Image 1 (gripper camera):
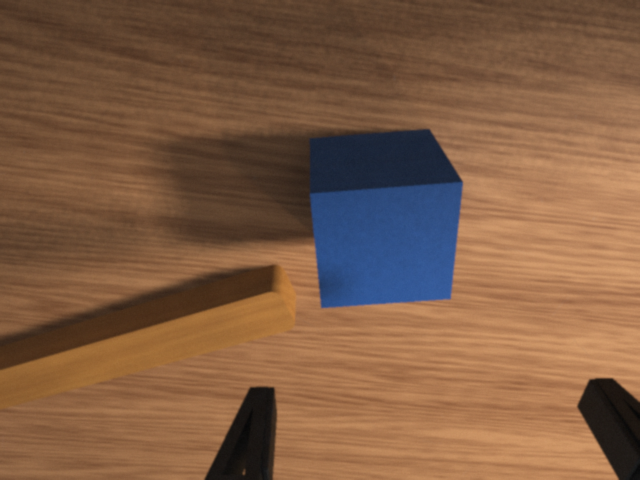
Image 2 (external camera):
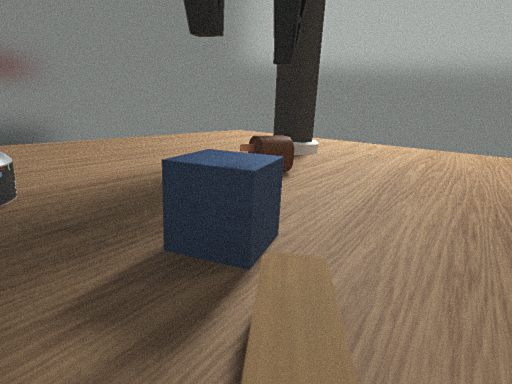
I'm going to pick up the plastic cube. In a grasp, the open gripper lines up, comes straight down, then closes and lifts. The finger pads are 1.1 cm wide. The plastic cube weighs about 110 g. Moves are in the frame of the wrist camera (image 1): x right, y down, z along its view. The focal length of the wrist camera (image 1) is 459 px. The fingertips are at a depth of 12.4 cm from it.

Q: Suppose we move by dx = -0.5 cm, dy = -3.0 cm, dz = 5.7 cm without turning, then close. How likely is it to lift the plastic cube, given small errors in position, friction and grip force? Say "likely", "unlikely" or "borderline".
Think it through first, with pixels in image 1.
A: Open fingertips: (276, 273) and (486, 268)
Their height above the table: 4.0 cm
Way in: clear.
The fingers overlap it by 1.0 cm from their tips.
Width at the pads: 5.0 cm
Once gripped, the pads press on it head-on.
Weight: about 110 g
Center of mass: (377, 215), 1.7 cm horizontally from the middle of where it's gripped
The pads can hold that.
Answer: likely

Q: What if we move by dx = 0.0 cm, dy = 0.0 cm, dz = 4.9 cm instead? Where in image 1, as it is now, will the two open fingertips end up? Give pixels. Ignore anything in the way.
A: (288, 354) and (507, 349)

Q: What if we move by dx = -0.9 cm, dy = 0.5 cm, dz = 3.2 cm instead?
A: (257, 382) and (500, 376)

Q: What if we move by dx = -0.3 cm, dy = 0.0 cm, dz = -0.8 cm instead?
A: (262, 411) and (590, 403)

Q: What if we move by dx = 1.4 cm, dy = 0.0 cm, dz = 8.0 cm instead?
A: (323, 337) and (509, 332)
